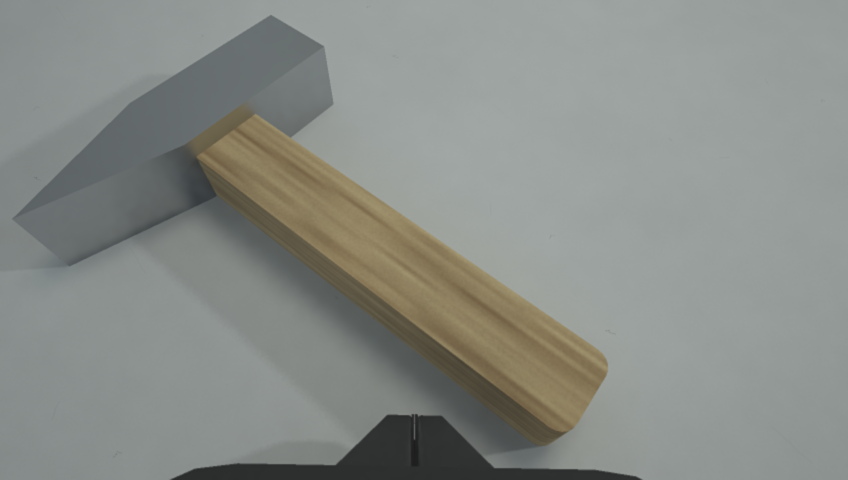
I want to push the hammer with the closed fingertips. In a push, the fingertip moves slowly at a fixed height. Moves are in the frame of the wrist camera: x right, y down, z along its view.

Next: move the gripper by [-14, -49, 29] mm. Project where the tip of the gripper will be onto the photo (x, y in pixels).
[373, 252]

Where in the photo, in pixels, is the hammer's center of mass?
[226, 133]

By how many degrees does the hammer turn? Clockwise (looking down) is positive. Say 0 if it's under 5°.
-13
